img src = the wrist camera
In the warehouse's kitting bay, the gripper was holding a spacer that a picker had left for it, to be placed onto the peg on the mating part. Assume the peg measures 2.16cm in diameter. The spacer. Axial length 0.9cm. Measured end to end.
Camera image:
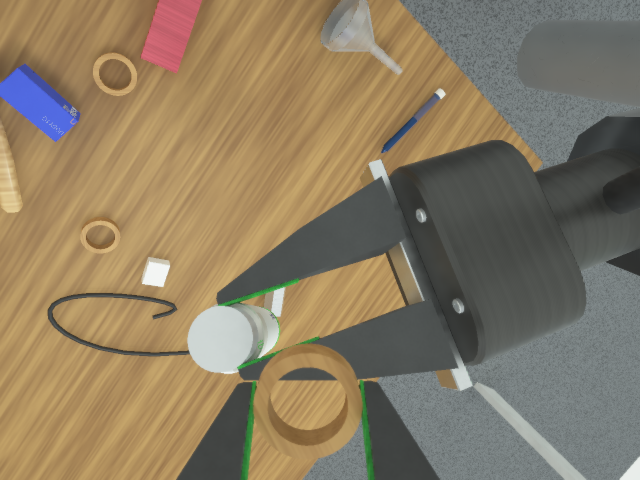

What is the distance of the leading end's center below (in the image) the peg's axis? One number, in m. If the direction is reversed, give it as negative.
0.0158
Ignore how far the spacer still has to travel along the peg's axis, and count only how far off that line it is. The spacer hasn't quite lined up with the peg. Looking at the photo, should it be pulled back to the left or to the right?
It should be pulled back to the left.
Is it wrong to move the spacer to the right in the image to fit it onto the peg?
Yes
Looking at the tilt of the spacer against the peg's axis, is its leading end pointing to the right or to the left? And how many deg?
0°
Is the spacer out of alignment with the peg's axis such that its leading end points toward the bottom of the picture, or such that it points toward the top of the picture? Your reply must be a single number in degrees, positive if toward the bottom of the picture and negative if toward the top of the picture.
-14
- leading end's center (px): (308, 393)
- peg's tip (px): (220, 338)
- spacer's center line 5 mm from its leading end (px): (308, 400)
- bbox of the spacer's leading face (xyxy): [257, 343, 358, 442]
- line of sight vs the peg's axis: 11°
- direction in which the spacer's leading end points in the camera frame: [-0.02, -0.06, 1.00]
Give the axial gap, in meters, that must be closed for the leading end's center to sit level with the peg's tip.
Can't tell exactly when looking along the axis: probably 0.0020 to 0.0190 m. A look from the side would help.
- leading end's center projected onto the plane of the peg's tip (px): (308, 388)
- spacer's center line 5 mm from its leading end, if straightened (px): (308, 396)
